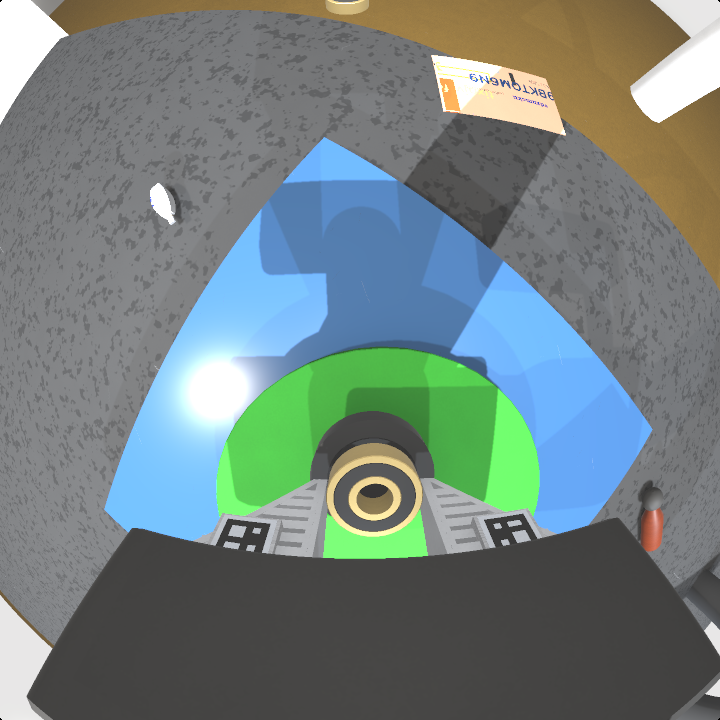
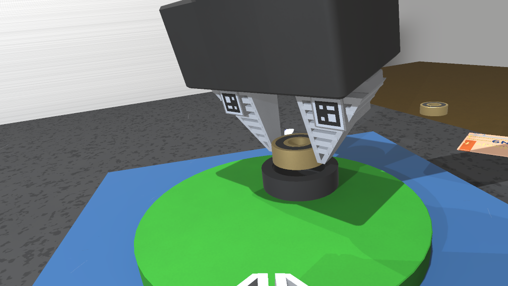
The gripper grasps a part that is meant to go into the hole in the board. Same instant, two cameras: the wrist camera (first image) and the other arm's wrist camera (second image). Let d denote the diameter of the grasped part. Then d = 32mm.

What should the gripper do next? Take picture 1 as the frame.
It's lined up and straight, so guide it straight in.
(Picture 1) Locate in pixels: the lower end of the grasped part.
(373, 483)
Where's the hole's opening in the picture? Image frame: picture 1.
(372, 479)
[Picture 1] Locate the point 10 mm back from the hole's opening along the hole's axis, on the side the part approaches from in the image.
(373, 492)
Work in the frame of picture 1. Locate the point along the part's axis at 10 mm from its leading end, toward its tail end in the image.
(374, 497)
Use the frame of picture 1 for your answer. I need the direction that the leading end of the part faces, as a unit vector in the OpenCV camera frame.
[-0.01, -0.10, 1.00]
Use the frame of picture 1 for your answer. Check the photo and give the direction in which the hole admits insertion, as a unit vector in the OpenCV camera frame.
[0.00, -0.09, 1.00]
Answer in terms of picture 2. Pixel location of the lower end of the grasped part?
(298, 158)
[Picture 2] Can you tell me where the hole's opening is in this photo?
(299, 164)
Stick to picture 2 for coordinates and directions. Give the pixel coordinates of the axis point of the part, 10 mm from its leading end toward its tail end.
(298, 143)
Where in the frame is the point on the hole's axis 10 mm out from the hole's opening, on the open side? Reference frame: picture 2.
(298, 149)
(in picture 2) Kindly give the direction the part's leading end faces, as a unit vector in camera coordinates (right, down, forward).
[0.10, 0.94, 0.34]
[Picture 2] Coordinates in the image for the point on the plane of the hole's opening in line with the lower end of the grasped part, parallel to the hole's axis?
(299, 164)
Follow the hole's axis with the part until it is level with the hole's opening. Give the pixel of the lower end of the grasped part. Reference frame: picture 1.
(372, 479)
